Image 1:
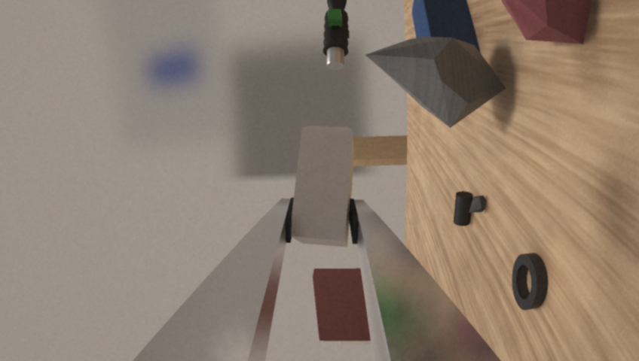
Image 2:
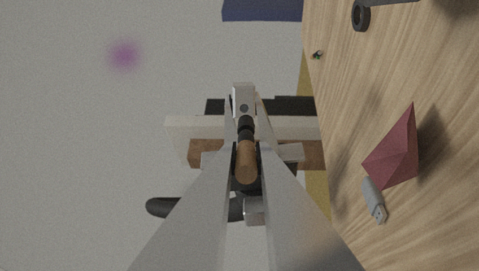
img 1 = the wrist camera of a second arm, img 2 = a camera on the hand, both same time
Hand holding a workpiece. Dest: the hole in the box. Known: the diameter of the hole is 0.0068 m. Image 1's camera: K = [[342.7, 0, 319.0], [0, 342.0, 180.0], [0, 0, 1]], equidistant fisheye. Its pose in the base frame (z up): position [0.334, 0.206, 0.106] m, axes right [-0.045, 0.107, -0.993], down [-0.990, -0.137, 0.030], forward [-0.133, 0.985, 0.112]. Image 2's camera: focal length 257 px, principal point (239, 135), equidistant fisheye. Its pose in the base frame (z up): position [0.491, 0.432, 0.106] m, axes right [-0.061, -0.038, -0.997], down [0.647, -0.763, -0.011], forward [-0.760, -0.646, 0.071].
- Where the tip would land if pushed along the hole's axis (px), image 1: (329, 131)
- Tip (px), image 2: (245, 119)
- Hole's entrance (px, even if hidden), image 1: (329, 133)
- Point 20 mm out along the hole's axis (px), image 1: (334, 84)
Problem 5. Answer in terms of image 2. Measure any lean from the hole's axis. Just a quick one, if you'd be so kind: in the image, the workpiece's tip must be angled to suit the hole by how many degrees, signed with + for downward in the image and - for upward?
+4.2°
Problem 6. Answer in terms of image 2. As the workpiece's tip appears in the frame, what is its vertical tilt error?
Tip tilted up
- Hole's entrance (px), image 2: (244, 108)
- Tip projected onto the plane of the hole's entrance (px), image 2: (244, 110)
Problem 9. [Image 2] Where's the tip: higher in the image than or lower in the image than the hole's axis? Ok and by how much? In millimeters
Lower, 1.7 mm
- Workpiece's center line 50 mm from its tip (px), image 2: (246, 151)
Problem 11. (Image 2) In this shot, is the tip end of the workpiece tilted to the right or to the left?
It's tilted to the right.
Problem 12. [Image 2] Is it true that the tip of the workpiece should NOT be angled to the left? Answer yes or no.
no
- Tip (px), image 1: (335, 65)
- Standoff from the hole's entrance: 27.5 mm
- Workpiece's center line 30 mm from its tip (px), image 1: (336, 6)
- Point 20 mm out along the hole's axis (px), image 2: (245, 114)
